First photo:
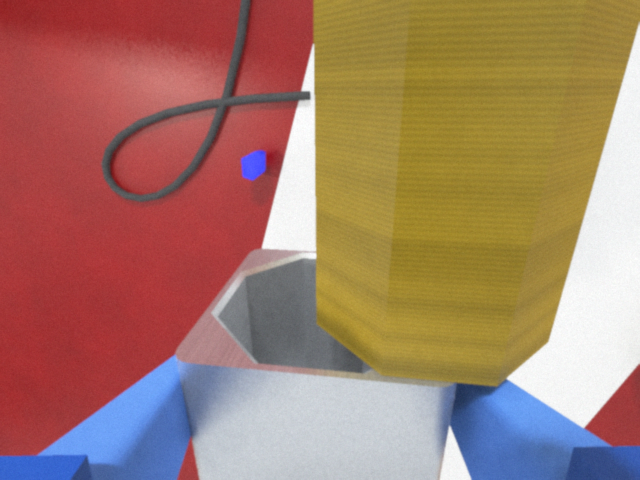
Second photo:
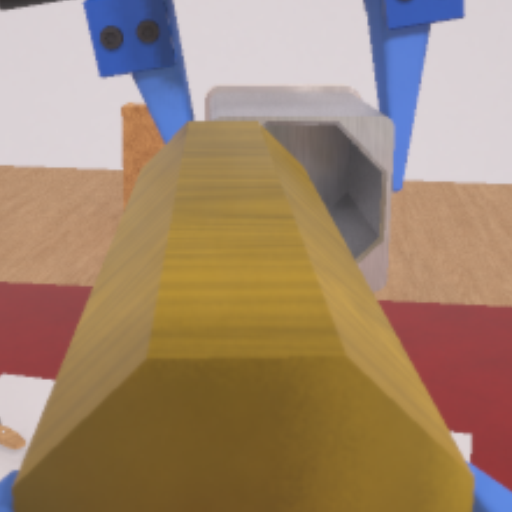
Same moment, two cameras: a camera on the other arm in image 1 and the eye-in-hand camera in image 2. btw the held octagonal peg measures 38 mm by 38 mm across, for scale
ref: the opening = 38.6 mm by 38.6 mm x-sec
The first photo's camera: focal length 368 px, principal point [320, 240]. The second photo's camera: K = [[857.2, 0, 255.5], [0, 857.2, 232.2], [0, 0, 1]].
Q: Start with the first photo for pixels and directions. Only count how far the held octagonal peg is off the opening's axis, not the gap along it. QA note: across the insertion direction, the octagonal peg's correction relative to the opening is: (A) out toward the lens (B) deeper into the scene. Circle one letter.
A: B
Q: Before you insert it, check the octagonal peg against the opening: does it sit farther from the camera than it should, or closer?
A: Closer
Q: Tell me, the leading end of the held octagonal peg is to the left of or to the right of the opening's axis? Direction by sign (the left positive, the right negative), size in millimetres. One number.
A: -19
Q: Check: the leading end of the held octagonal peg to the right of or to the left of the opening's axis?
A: Right
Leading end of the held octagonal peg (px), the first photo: [422, 307]
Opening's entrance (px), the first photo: [325, 296]
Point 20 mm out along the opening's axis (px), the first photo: [325, 199]
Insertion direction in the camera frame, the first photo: [0.00, 0.92, 0.38]
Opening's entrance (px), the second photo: [301, 206]
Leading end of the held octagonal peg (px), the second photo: [223, 200]
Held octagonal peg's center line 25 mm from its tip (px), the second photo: [224, 228]
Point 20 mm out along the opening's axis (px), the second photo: [310, 228]
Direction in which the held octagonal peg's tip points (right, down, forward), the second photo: [-0.05, -0.26, 0.96]
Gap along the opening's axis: 0 mm
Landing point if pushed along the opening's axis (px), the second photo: [223, 200]
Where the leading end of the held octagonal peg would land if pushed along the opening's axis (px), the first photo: [422, 307]
